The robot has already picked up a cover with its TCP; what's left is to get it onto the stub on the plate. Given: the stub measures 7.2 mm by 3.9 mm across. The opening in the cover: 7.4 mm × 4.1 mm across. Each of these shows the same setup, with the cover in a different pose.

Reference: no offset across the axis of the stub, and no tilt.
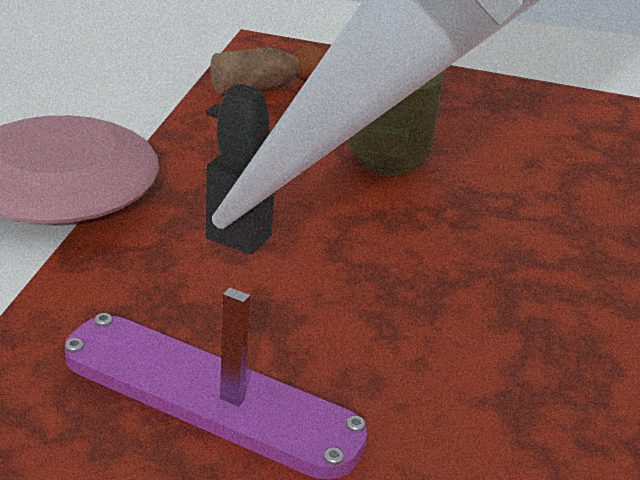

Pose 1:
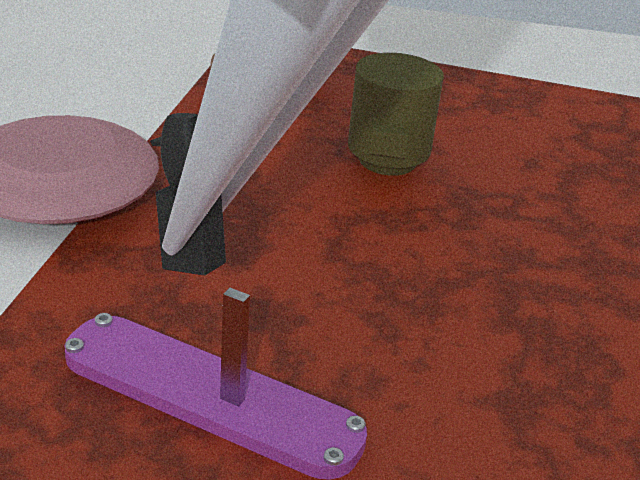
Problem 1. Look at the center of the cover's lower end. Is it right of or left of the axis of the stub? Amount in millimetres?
13 mm left
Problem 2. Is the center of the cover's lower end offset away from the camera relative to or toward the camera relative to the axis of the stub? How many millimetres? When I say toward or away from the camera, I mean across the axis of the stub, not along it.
8 mm away
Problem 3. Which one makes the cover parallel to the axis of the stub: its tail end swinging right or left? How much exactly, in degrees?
5.2° right
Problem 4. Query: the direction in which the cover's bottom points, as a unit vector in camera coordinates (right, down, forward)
[0.03, 0.95, 0.32]
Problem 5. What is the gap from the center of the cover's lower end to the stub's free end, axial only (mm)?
5

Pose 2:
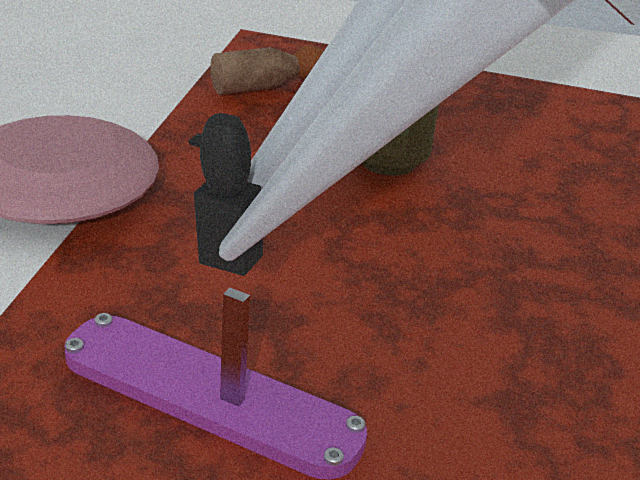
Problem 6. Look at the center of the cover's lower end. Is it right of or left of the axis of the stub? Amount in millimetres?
2 mm left
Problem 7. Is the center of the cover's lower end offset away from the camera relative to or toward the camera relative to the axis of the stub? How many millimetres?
4 mm away
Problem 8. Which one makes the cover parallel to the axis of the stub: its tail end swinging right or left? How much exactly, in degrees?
4.2° right
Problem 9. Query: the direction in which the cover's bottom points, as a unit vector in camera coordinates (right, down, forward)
[-0.01, 0.83, 0.55]
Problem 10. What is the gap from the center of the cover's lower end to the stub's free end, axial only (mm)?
10

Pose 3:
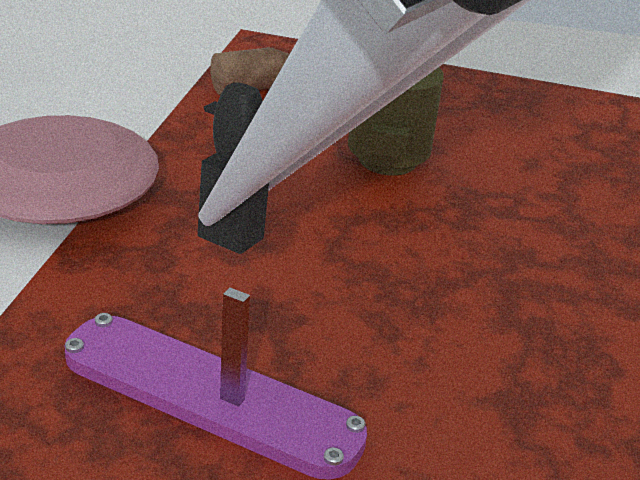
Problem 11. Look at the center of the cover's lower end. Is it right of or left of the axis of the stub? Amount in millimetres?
2 mm left
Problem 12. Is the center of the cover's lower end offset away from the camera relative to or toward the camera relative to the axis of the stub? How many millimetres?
1 mm away
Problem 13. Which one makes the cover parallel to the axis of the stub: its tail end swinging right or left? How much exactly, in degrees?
2.0° left
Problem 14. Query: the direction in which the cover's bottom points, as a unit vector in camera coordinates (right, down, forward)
[-0.11, 0.86, 0.50]
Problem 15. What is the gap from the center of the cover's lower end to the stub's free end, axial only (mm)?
20

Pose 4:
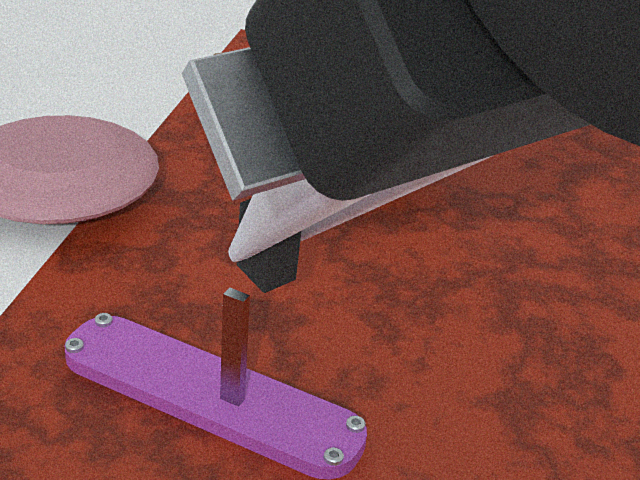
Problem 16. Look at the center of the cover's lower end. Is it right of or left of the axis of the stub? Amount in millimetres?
9 mm right
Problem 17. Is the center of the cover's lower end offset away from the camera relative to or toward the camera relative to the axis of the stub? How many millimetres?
9 mm away
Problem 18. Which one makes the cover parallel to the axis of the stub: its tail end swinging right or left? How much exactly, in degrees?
1.0° left
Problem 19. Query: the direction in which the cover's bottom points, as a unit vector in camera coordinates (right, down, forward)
[-0.10, 0.76, 0.64]
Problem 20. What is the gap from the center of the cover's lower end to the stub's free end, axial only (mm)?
2

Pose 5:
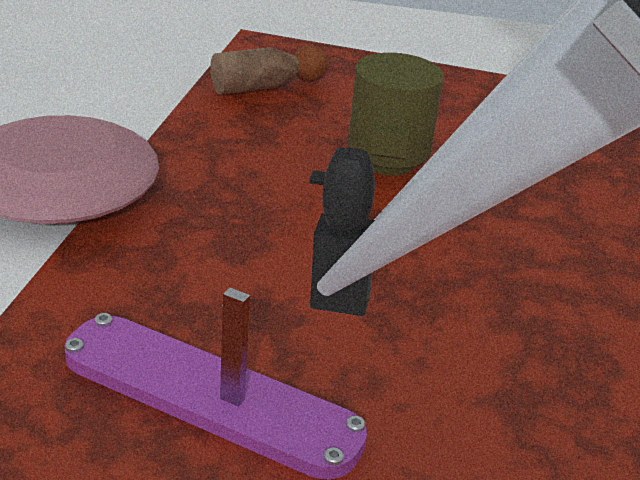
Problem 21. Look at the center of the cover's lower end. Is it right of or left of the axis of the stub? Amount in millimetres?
31 mm right
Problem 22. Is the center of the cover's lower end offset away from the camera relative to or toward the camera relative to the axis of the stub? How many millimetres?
14 mm toward
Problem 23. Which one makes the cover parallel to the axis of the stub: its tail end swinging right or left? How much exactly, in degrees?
1.7° right
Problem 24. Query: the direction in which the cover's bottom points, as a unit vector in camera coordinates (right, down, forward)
[-0.05, 0.86, 0.51]
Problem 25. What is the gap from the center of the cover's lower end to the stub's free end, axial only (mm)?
11

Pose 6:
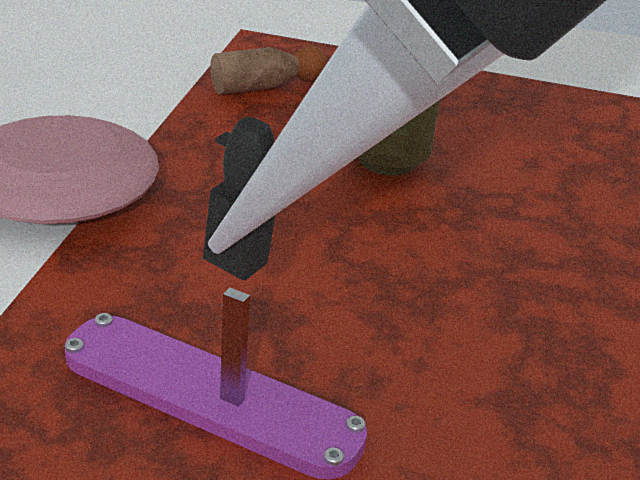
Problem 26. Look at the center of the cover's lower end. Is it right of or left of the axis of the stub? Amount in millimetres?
1 mm left
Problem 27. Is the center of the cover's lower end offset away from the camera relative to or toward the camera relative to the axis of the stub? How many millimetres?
1 mm away
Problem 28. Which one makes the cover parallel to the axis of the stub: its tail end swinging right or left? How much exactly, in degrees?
4.6° left
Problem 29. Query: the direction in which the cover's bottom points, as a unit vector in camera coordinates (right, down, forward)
[-0.16, 0.80, 0.58]
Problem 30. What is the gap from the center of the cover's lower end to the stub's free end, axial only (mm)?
12

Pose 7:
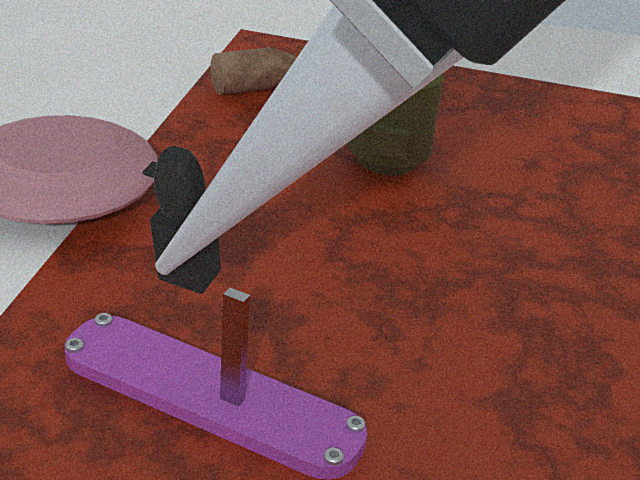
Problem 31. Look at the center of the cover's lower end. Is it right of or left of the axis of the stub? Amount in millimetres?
14 mm left
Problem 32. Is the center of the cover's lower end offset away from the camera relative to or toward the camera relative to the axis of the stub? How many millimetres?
8 mm away
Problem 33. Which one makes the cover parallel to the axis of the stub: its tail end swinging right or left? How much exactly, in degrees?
4.6° right
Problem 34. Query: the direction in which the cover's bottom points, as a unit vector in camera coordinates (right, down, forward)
[-0.01, 0.73, 0.69]
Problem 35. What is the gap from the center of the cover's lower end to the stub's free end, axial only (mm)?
1
